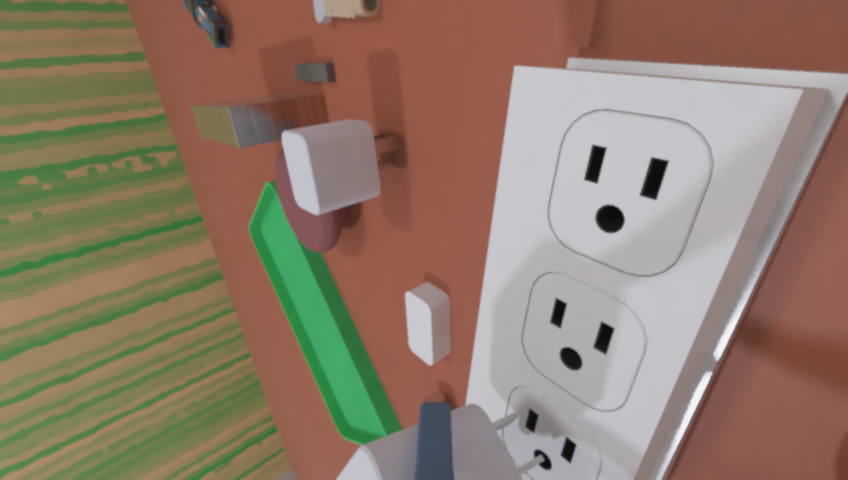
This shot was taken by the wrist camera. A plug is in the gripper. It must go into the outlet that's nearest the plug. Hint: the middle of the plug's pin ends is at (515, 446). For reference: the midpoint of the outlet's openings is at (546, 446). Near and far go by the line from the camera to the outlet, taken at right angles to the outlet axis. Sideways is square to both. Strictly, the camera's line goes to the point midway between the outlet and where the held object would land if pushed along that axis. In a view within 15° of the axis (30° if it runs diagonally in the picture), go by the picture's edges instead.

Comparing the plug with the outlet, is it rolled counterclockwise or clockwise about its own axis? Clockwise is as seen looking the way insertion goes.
clockwise
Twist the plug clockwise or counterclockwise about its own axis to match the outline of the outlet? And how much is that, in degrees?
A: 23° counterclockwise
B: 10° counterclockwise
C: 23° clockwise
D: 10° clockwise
A
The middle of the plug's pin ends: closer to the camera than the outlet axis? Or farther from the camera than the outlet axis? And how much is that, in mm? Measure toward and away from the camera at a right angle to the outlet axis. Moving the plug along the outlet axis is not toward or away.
farther, 1.9 mm
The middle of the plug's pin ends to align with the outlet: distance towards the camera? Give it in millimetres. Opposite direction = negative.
1.9
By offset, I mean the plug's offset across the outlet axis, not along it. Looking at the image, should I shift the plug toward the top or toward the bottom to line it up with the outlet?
Shift it toward the bottom of the image.
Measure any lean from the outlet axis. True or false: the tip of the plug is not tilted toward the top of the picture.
True
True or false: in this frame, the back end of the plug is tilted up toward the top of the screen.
True
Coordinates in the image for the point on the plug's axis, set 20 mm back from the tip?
(465, 471)
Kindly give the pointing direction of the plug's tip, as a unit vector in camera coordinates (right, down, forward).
[0.81, -0.05, 0.58]
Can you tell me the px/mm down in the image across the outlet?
3.8
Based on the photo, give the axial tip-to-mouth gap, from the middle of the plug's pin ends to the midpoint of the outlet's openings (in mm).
7.4 mm
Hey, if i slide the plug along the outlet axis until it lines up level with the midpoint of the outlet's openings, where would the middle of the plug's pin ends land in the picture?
(530, 433)
